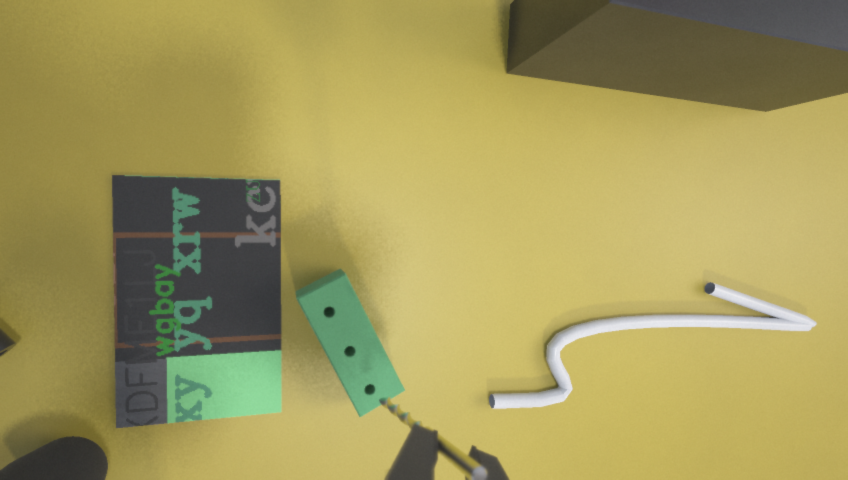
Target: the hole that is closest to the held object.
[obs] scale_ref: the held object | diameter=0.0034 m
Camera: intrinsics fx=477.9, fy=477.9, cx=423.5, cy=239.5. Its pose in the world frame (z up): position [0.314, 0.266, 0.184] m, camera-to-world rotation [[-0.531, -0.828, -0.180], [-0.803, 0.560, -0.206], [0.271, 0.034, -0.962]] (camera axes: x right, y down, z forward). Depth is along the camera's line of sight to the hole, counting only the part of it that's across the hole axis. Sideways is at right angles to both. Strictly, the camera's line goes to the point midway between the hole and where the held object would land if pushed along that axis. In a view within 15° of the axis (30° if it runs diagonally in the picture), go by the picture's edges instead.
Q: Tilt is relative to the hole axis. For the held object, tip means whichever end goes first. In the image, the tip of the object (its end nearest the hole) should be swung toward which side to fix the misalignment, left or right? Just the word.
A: right
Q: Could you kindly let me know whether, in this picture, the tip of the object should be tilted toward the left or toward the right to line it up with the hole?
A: The tip should be tilted toward the right.
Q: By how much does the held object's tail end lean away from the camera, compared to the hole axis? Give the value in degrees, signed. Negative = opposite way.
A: -2
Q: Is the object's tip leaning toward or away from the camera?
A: It's leaning away from the camera.
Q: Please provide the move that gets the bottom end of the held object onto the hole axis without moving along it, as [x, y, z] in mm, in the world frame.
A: [-2.8, 3.0, 0.0]
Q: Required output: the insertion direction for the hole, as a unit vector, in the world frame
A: [0.00, 0.00, -1.00]
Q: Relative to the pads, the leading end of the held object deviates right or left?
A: left
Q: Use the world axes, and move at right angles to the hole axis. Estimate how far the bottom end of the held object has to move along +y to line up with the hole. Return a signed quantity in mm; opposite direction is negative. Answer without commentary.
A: 3
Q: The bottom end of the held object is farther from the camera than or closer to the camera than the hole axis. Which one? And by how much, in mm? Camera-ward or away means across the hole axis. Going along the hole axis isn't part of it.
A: closer, 3 mm
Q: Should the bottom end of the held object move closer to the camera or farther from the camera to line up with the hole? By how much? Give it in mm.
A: farther, 3 mm
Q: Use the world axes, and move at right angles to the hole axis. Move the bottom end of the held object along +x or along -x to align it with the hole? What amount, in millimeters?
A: -x, 3 mm
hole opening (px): [369, 389]
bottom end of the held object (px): [384, 400]
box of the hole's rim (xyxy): [364, 384, 375, 394]
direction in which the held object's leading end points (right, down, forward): [-0.38, 0.06, 0.92]
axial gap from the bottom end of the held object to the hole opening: 22 mm
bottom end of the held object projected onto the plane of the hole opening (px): [372, 378]
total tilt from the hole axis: 9°
